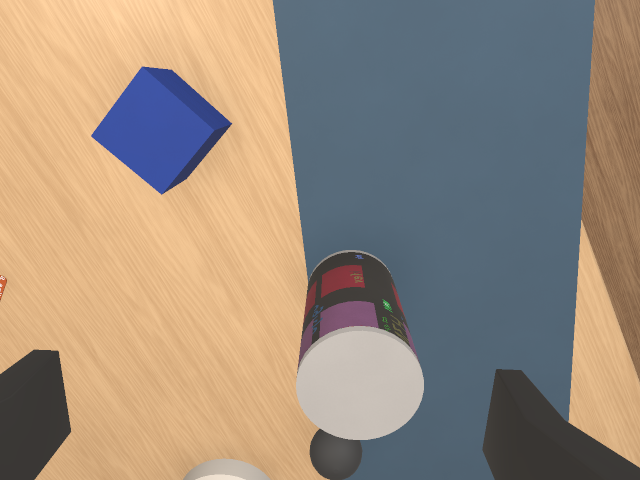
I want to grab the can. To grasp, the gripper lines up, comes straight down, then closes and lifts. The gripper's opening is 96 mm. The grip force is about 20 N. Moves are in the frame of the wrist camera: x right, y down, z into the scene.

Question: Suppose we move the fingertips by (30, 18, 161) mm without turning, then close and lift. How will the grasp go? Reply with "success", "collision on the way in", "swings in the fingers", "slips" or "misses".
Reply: success

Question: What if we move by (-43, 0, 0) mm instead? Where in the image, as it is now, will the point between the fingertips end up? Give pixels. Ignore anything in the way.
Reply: (85, 401)

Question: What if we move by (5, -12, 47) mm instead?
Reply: (304, 314)

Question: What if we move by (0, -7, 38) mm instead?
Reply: (287, 337)

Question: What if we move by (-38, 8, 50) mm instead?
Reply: (174, 375)

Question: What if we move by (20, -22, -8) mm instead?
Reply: (369, 308)

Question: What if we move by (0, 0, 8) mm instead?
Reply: (278, 389)

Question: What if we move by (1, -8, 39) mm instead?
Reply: (291, 331)
